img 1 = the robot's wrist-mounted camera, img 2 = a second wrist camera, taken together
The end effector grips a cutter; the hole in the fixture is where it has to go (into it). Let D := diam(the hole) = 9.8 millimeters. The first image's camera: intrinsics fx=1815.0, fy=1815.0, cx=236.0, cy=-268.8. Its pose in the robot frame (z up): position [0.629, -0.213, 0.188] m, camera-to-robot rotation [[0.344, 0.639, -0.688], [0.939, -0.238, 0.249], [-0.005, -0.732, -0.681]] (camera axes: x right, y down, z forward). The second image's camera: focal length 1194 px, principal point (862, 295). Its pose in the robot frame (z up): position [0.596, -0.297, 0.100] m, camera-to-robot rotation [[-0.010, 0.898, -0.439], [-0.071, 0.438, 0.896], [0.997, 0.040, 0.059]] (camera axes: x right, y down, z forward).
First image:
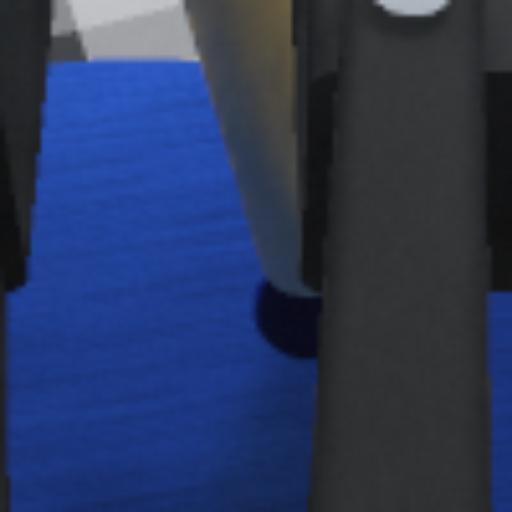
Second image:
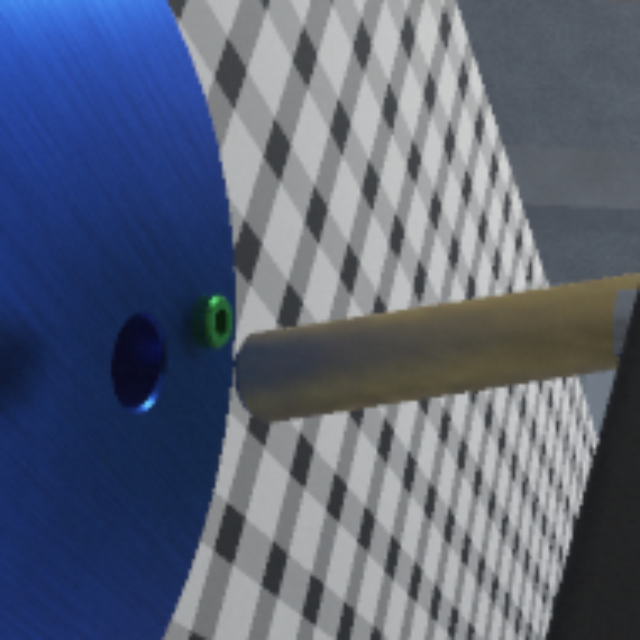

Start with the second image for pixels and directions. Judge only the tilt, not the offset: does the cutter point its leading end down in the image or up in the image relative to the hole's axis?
Down

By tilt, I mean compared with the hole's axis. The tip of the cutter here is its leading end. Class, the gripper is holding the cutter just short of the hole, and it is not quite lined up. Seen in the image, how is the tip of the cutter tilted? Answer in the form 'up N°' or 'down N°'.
down 10.8°

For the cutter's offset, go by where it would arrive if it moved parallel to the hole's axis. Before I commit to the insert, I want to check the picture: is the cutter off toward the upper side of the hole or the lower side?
It's off toward the lower side in the picture.

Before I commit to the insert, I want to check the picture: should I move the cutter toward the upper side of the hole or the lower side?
Move it toward the upper side in the picture.

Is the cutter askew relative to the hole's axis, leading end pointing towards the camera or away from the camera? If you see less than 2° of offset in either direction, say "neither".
Away

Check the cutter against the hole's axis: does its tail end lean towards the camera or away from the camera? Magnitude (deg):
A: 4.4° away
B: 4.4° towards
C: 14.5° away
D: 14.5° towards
B
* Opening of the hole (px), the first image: (309, 308)
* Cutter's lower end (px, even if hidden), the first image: (314, 255)
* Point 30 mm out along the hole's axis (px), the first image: (317, 119)
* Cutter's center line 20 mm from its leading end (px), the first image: (274, 107)
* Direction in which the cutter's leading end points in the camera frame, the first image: [0.19, 0.78, 0.60]
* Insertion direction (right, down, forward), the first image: [0.01, 0.73, 0.68]
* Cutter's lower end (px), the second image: (253, 379)
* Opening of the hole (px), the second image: (140, 362)
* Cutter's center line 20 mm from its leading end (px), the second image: (443, 349)
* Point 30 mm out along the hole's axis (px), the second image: (433, 372)
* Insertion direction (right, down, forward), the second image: [-1.00, -0.04, -0.06]
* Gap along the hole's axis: 12.0 mm
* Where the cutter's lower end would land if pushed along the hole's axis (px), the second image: (134, 375)
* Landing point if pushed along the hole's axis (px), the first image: (310, 325)
